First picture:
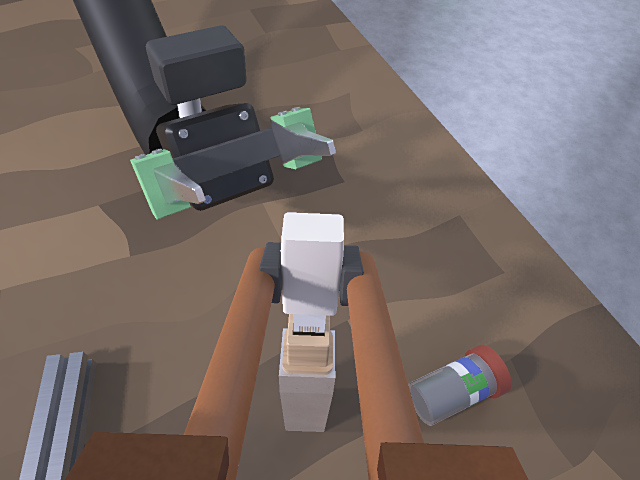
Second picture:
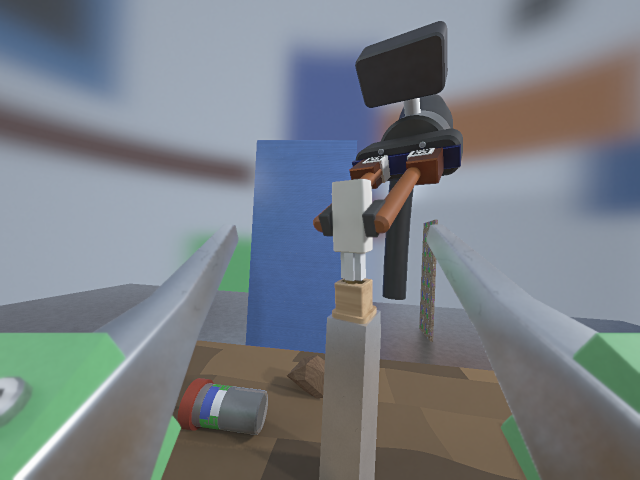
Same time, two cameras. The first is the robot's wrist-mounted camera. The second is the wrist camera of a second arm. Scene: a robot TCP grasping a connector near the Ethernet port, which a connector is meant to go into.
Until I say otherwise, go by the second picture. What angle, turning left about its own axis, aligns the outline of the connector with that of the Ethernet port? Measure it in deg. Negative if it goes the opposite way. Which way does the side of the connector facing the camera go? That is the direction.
0
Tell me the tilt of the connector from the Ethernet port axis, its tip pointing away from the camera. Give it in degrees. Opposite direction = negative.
0
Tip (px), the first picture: (309, 324)
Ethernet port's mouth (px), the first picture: (309, 327)
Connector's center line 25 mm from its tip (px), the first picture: (310, 283)
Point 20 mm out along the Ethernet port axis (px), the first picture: (310, 295)
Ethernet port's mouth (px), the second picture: (353, 281)
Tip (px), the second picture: (353, 278)
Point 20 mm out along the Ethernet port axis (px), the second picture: (352, 244)
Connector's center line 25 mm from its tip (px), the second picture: (352, 232)
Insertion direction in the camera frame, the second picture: [0.04, 0.99, 0.12]
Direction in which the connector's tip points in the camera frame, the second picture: [0.04, 0.99, 0.12]
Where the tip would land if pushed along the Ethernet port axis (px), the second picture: (353, 281)
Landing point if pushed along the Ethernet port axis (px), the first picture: (309, 327)
